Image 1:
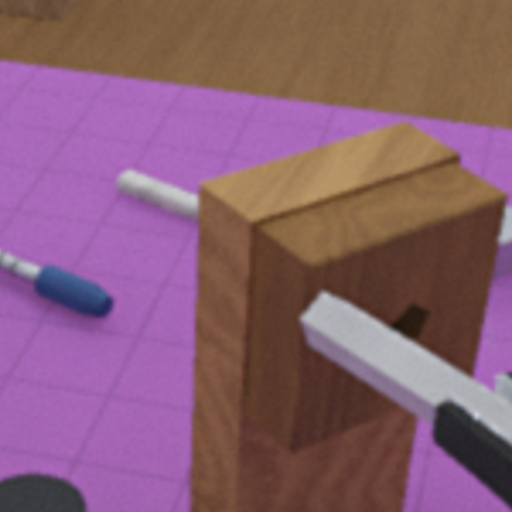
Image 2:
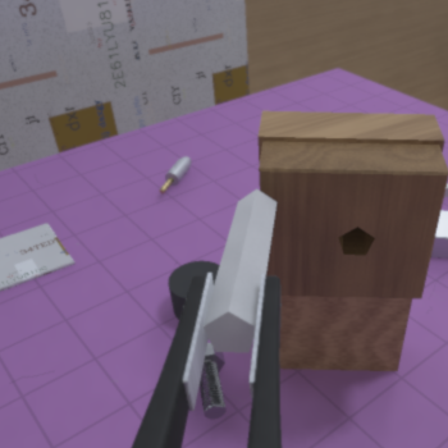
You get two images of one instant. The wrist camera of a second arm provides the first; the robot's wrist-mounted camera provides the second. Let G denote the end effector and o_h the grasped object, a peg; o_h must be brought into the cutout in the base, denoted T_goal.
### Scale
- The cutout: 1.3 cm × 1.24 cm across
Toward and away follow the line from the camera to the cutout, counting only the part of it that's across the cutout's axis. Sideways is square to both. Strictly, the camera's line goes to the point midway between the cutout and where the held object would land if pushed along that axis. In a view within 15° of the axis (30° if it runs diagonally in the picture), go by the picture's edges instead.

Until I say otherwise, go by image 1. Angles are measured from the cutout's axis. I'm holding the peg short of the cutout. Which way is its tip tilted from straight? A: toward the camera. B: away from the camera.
B
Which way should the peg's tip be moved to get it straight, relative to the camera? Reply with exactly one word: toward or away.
toward
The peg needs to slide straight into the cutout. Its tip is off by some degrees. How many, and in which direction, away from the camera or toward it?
5 degrees, away from the camera.
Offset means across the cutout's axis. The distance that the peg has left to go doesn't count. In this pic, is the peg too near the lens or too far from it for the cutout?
Too near
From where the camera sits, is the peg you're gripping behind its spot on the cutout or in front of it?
In front
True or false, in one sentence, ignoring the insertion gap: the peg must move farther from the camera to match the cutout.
True, it must move farther from the camera.
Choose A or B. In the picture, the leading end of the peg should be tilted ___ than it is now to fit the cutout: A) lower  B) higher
B
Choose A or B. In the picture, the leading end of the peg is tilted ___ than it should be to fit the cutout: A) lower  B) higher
A
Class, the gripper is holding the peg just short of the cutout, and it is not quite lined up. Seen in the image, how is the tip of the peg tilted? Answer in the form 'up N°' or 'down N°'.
down 4°
